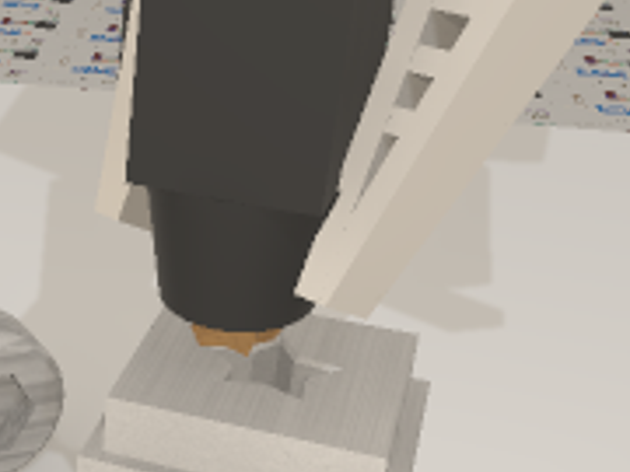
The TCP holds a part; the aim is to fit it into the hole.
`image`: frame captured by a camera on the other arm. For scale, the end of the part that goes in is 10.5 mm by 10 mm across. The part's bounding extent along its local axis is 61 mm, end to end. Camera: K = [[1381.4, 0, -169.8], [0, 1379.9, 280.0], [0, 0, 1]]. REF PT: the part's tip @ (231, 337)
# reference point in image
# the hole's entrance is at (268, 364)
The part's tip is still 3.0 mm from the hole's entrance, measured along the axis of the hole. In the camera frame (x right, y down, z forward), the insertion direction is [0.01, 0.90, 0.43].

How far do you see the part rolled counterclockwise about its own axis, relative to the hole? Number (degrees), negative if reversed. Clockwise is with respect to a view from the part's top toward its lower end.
-3
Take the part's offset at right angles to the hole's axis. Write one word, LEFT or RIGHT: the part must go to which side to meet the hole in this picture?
RIGHT
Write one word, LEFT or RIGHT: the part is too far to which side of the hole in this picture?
LEFT
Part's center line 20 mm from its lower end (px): (254, 158)
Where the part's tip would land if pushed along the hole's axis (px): (228, 362)
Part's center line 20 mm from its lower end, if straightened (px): (254, 158)
